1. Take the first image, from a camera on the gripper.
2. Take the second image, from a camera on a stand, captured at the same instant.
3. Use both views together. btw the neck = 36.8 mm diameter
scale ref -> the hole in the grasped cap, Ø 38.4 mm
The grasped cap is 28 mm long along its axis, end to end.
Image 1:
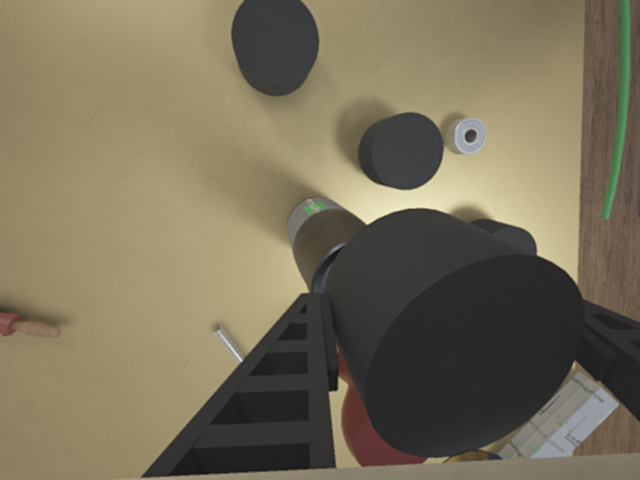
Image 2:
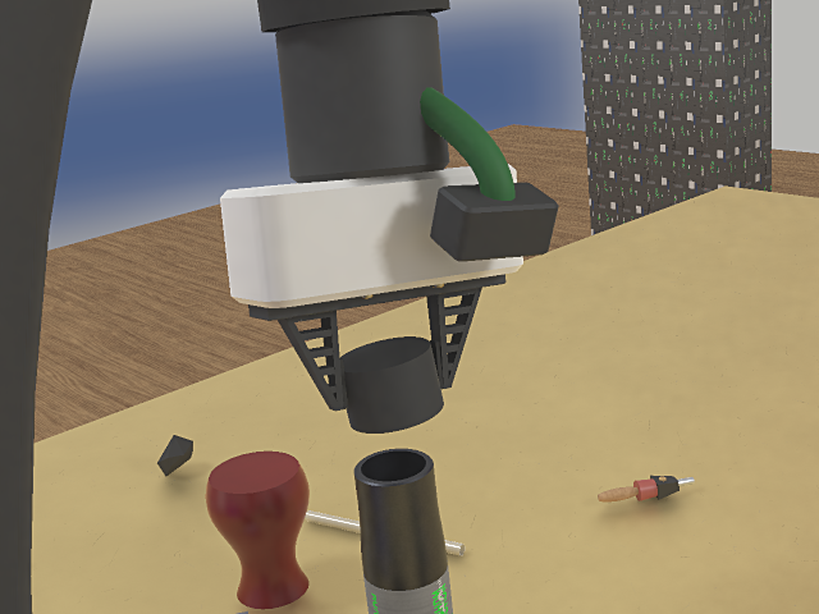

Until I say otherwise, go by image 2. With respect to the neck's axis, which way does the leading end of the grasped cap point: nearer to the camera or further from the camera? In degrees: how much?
nearer, 4 degrees
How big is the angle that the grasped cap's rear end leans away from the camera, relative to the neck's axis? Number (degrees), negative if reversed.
4
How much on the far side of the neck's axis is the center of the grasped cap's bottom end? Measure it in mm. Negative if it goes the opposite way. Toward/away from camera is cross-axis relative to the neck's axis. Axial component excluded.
-11.9
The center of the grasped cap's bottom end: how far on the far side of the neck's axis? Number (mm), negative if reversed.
-11.9
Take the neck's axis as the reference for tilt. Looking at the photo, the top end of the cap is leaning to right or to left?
left
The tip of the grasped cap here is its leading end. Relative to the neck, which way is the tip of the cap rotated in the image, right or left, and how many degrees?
Right, 6 degrees
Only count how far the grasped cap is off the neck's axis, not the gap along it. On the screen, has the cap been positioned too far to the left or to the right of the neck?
It has been positioned too far to the right.
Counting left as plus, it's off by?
-4.3 mm
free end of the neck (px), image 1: [363, 289]
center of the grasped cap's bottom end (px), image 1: [405, 289]
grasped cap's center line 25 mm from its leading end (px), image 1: [468, 355]
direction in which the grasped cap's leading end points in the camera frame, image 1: [-0.23, -0.34, 0.91]
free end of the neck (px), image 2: [393, 465]
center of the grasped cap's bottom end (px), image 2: [397, 413]
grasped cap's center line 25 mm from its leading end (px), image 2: [384, 360]
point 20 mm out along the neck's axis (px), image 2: [388, 426]
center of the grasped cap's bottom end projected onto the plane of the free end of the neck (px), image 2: [404, 476]
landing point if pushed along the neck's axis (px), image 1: [368, 254]
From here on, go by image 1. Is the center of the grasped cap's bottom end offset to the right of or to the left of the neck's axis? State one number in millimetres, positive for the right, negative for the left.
1.3
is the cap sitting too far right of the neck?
yes
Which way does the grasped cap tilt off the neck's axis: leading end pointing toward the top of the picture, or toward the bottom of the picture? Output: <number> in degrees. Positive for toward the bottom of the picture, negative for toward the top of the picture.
-6
